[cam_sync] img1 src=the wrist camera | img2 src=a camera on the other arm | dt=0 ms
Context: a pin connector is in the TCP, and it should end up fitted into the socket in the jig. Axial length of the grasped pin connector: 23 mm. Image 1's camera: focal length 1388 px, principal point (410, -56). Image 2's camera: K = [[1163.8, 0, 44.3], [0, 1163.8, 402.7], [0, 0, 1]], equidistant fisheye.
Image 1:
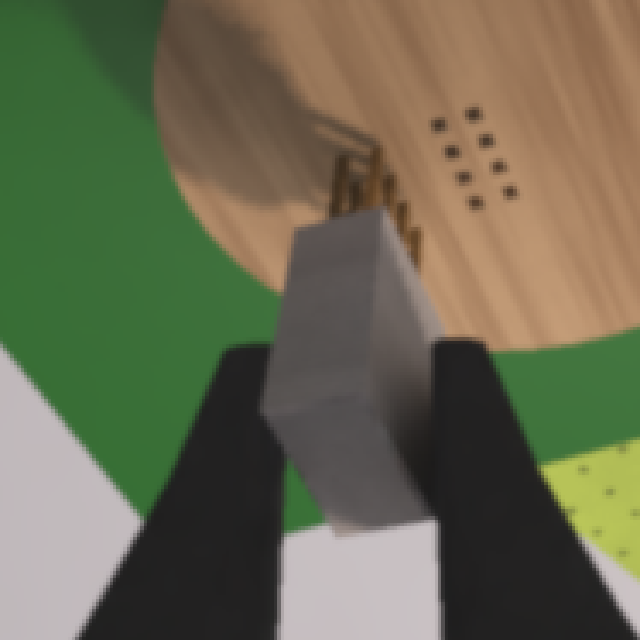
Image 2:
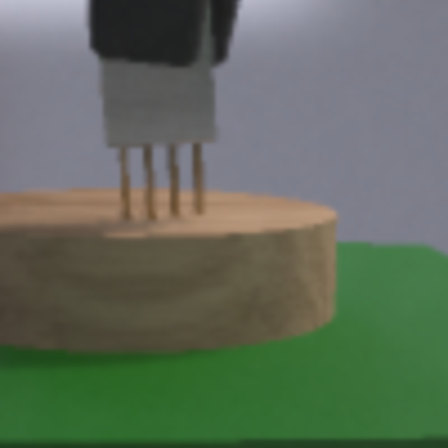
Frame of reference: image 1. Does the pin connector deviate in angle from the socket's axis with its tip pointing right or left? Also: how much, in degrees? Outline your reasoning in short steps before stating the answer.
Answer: Tip at (381, 195)
20 mm back along its center line: (353, 431)
If it were straight, that would be at (387, 437)
The difference has a component of 33.2 px left
At about 17.42 px/mm, that's 33.2 / 17.42 = 1.9 mm
Its back end leans asin(1.9 / 20) = 5° that way, so its tip points right
Answer: 5° right

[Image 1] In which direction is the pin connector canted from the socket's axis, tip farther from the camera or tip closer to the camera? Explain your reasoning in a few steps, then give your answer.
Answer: Tip at (381, 195)
20 mm back along its center line: (353, 431)
If it were straight, that would be at (387, 437)
The difference has a component of 7.1 px closer to the camera
At about 11.38 px/mm, that's 7.1 / 11.38 = 0.6 mm
Its back end leans asin(0.6 / 20) = 2° that way, so its tip points farther from the camera
Answer: farther

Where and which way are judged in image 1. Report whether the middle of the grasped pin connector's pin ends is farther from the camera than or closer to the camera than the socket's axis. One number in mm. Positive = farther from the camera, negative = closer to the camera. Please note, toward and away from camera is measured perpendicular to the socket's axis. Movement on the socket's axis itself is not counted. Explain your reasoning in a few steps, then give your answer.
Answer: Image 1: tip at (381, 195), socket at (474, 160)
Image 2: tip at (163, 214), socket at (158, 212)
Let g be the gap along the axis, d the offset away from image 1's camera, and s the offset to the right in image 1
s ≈ -6.6 mm
In image 1 it looks 1.7 mm out along the axis: 0.67 g + 0.74 d + 0.04 s = 1.7
In image 2 it looks -0.3 mm out along the axis: 0.99 g - 0.03 d + 0.11 s = -0.3
Solving: g = 0.5 mm, d = 2.2 mm
Answer: +2.2

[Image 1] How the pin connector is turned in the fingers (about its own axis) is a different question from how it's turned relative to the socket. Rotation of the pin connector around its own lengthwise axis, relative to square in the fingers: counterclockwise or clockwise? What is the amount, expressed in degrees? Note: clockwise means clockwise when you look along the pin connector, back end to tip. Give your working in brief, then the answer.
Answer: Across its tip, its midline runs from (359, 200) to (403, 190)
Square in the fingers, that would run from (357, 194) to (404, 196)
So it's rolled about 20° counterclockwise
Answer: 20° counterclockwise
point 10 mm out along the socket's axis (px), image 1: (486, 267)
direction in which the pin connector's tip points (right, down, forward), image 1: [0.06, -0.52, 0.85]
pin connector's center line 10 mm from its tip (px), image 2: (158, 120)
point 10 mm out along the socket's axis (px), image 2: (158, 121)
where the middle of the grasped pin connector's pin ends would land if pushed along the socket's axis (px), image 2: (163, 219)
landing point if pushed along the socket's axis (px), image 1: (380, 190)
